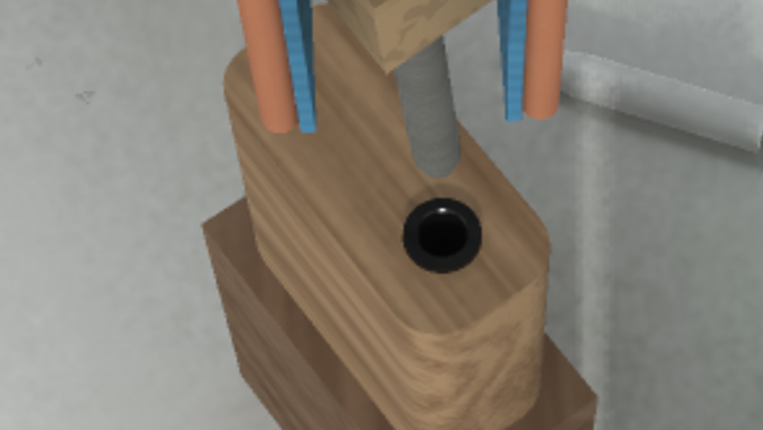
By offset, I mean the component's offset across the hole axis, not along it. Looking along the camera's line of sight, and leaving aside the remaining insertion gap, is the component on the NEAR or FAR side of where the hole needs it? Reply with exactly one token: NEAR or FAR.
FAR

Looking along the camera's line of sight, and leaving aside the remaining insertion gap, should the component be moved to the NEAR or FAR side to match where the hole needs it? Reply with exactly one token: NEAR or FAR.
NEAR

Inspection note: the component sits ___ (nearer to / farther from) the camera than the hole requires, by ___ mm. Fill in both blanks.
Farther from, 3.3 mm

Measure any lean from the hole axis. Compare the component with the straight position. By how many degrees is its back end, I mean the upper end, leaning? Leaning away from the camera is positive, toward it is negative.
-5°

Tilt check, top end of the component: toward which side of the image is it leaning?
Left

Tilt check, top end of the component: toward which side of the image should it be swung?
Right

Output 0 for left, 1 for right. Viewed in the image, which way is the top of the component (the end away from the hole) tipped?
0
